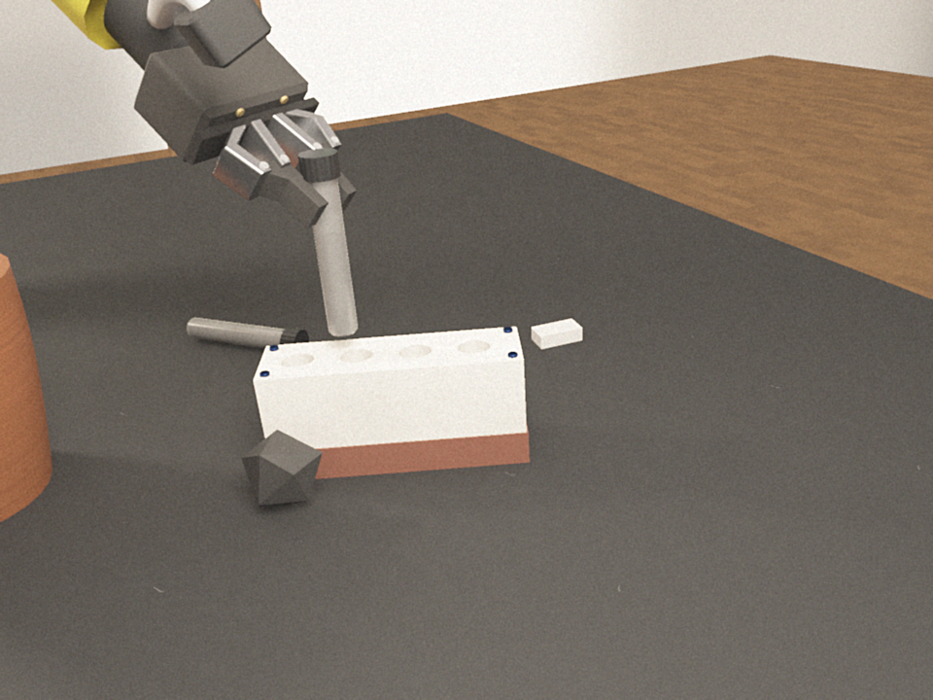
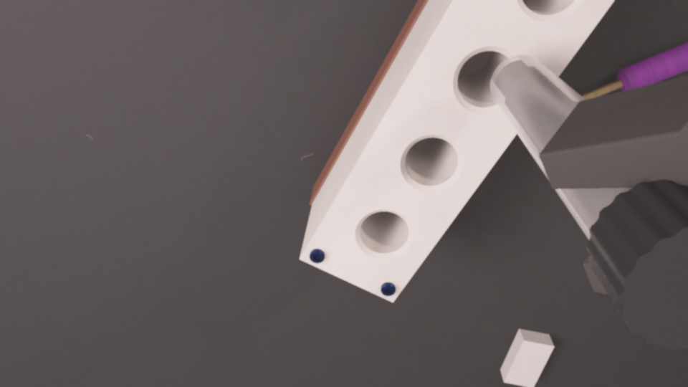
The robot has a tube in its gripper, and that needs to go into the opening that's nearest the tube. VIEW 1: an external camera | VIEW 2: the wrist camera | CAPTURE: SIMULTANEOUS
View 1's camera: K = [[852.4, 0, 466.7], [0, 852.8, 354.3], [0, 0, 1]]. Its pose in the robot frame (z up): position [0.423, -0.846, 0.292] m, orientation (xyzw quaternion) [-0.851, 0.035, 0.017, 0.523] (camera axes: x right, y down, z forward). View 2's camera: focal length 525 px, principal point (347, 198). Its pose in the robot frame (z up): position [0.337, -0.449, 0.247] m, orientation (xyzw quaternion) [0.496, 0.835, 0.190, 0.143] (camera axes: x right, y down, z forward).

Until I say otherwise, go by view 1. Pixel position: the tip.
(343, 330)
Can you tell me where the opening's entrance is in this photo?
(356, 353)
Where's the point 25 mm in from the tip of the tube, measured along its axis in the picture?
(337, 291)
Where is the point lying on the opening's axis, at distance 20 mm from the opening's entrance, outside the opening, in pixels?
(351, 322)
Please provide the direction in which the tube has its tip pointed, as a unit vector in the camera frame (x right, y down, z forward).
[0.07, 0.89, 0.45]
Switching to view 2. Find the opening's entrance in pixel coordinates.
(487, 81)
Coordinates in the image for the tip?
(517, 82)
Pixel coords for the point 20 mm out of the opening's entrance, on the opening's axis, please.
(499, 98)
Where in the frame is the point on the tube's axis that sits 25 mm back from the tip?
(539, 106)
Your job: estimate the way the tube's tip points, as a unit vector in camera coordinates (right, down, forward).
[0.05, -0.46, 0.89]
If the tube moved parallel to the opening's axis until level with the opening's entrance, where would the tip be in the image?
(507, 71)
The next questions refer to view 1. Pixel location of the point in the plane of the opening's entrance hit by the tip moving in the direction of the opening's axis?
(346, 351)
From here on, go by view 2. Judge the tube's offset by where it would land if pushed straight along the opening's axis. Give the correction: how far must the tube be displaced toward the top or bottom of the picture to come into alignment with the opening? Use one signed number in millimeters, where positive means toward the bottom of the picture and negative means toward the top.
+3.4 mm
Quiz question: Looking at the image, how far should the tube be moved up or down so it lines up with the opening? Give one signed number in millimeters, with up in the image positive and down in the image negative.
-3.4 mm
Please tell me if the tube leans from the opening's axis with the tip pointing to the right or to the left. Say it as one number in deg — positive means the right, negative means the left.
0
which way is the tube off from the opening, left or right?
right
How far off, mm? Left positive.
-6.3 mm
